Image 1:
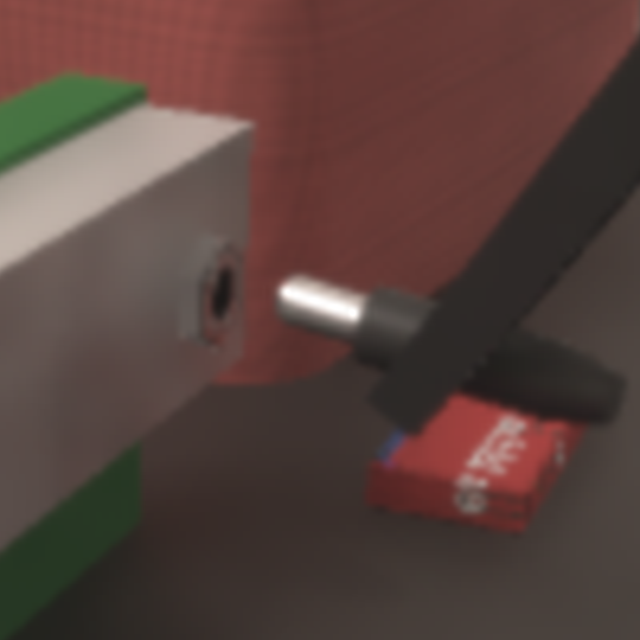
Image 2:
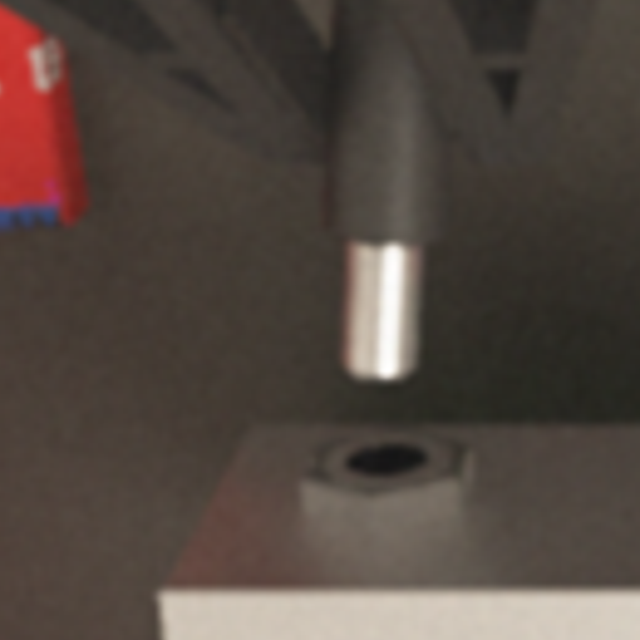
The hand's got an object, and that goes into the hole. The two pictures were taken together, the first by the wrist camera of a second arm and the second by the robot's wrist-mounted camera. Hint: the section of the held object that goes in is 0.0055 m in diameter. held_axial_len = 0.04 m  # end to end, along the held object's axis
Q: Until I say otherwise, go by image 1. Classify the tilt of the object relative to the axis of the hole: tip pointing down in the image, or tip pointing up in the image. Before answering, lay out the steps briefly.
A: Tip at (284, 298)
30 mm back along its center line: (529, 374)
If it were straight, that would be at (541, 345)
The difference has a component of 30.3 px down in the image
At about 9.31 px/mm, that's 30.3 / 9.31 = 3.3 mm
Its rear end leans asin(3.3 / 30) = 6° that way, so its tip points up in the image
=> Up
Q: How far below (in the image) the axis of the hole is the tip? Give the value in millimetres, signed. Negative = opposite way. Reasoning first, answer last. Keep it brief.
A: Tip at (284, 298), hole at (222, 293)
Gap along the axis ≈ 7.5 mm
Pushed straight in, it lands at (223, 287)
Its miss has a component of 6.8 px up in the image
Scale that way ≈ 8.89 px/mm
Offset = 6.8 / 8.89 = 0.8 mm
=> -0.8
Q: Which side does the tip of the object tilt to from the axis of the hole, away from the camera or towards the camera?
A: Away
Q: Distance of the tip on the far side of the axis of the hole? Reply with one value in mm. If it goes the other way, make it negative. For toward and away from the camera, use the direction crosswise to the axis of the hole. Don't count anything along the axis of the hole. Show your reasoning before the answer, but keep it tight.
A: Image 1: tip at (284, 298), hole at (222, 293)
Image 2: tip at (378, 372), hole at (387, 460)
Let g be the gap along the axis, d the offset away from image 1's camera, and s the offset downward in image 1
s ≈ -0.8 mm
In image 1 it looks 6.8 mm out along the axis: 0.93 g + 0.38 d = 6.8
In image 2 it looks -0.2 mm across the axis (right is positive): -0.84 d + 0.54 s = -0.2
Solving: g = 7.4 mm, d = -0.3 mm
=> -0.3
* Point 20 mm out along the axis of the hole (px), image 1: (389, 324)
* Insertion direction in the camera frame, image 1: [-0.94, -0.18, 0.28]
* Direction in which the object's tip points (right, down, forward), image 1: [-0.89, -0.29, 0.34]
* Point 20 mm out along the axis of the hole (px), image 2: (368, 206)
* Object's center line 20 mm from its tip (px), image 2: (392, 105)
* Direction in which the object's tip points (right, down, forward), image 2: [-0.10, 0.95, 0.30]
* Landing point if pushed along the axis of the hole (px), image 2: (384, 464)
